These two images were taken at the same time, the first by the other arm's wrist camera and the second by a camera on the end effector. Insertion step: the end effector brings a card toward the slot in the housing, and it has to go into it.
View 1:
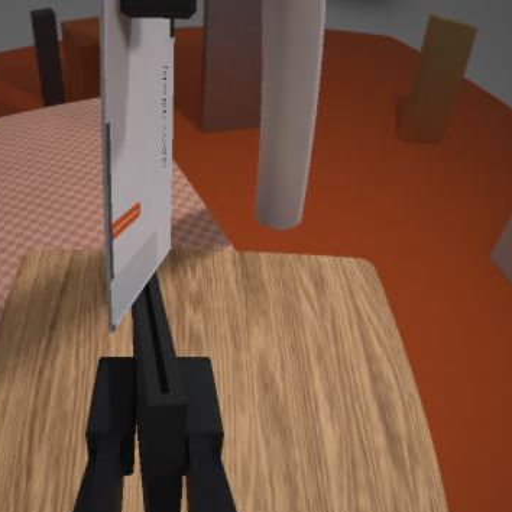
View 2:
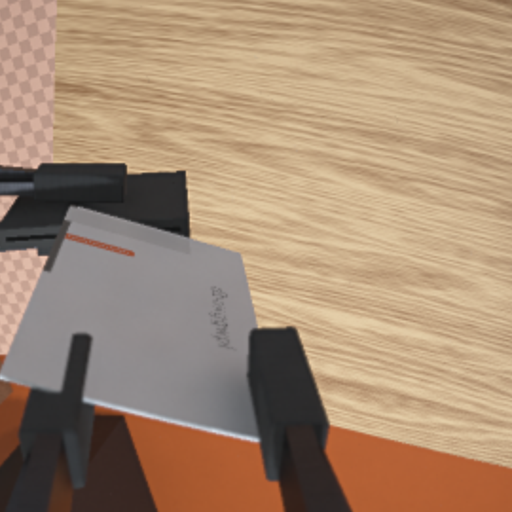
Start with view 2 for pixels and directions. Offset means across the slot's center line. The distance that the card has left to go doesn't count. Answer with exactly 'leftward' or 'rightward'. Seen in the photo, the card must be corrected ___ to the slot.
leftward

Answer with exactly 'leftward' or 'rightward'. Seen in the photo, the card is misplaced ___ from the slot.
rightward

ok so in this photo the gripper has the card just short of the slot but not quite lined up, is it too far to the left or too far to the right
too far to the right

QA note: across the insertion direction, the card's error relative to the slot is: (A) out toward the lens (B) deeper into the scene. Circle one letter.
A

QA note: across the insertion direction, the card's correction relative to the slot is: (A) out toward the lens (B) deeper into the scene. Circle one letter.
B

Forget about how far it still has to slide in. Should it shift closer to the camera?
No

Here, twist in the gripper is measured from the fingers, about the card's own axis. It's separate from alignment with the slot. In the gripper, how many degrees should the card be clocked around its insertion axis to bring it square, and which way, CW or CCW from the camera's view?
19° CCW

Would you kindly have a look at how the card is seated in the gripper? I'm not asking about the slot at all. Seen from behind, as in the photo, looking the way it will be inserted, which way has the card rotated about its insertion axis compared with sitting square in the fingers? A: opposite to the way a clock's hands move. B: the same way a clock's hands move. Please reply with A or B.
B

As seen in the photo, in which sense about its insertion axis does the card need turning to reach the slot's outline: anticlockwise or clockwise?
anticlockwise

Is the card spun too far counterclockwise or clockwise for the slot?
Clockwise

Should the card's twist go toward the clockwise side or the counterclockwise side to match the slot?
counterclockwise
